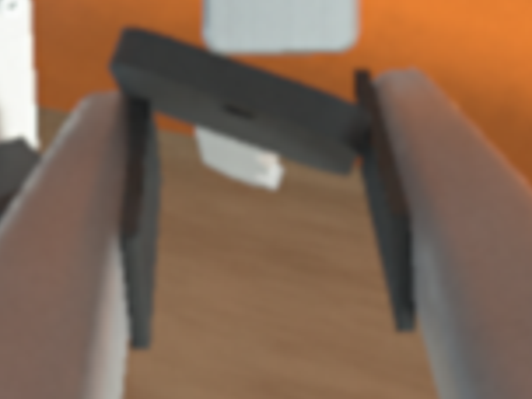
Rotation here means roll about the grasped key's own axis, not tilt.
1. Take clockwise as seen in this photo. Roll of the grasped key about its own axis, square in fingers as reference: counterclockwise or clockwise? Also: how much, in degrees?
24 degrees clockwise

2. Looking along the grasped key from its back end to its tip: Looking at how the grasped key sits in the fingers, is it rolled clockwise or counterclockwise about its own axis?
clockwise

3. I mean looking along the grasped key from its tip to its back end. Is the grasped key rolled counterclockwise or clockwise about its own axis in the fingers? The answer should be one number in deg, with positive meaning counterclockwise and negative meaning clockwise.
24
